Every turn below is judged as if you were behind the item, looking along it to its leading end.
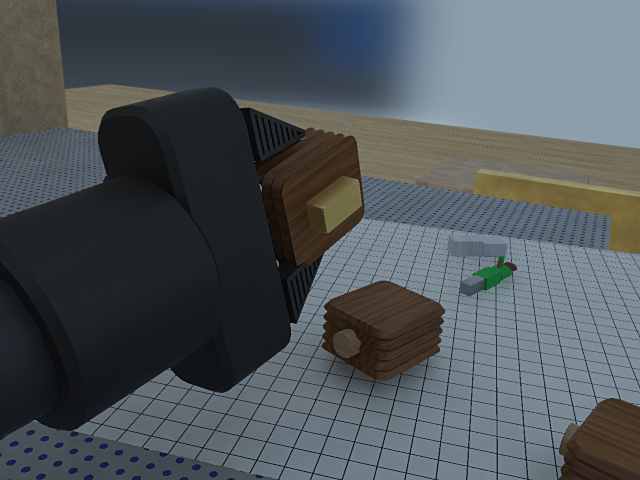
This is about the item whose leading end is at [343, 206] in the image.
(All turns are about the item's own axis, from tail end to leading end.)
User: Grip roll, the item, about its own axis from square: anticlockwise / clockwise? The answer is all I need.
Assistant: clockwise
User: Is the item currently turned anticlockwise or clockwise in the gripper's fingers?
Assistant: clockwise
